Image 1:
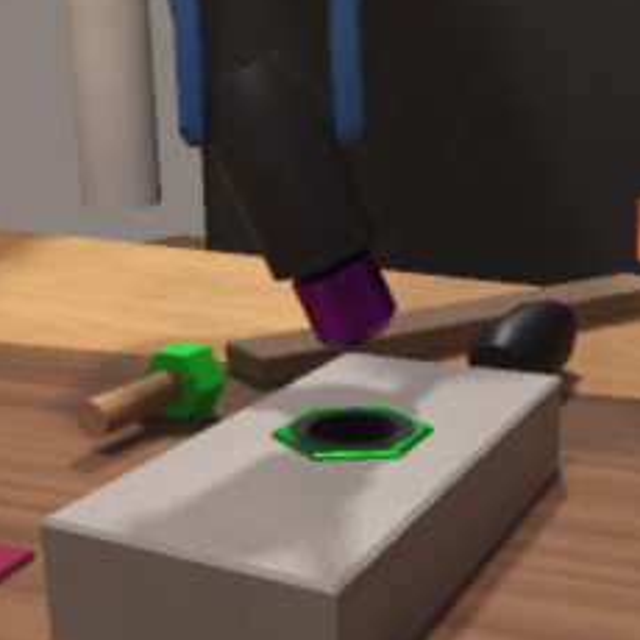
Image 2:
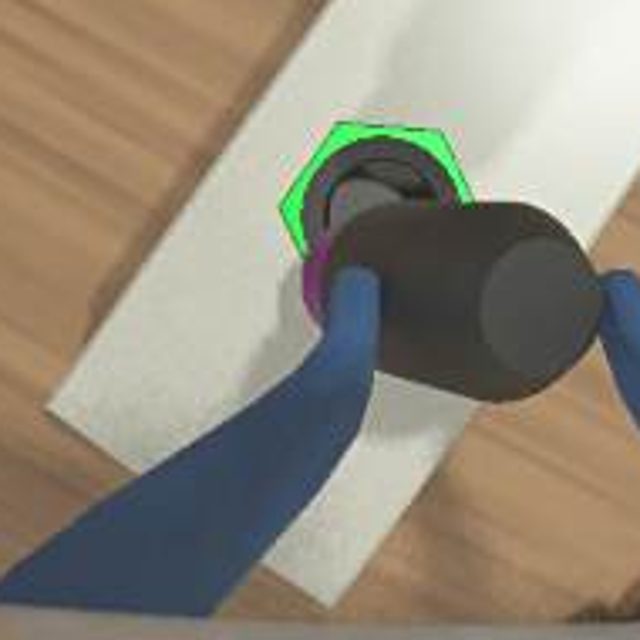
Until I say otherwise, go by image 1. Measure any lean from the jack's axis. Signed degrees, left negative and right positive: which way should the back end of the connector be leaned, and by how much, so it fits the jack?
+23°
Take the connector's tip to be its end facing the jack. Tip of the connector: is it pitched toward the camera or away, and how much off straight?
Away, 3°
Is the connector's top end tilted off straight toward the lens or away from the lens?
Toward the lens, 3 degrees.
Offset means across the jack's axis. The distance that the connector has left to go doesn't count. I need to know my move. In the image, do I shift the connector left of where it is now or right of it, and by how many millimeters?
Left of it, 1.8 mm
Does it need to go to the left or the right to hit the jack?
left
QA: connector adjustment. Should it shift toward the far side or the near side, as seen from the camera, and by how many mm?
Near side, 7.2 mm
